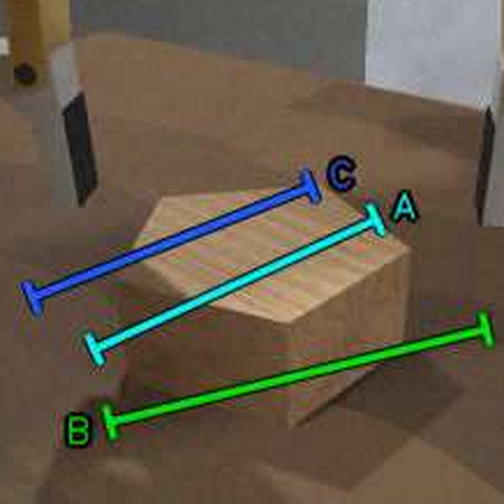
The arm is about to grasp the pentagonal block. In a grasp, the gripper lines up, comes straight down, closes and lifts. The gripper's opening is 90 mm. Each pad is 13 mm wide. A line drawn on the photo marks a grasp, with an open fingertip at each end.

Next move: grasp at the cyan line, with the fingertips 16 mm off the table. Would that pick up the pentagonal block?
Yes
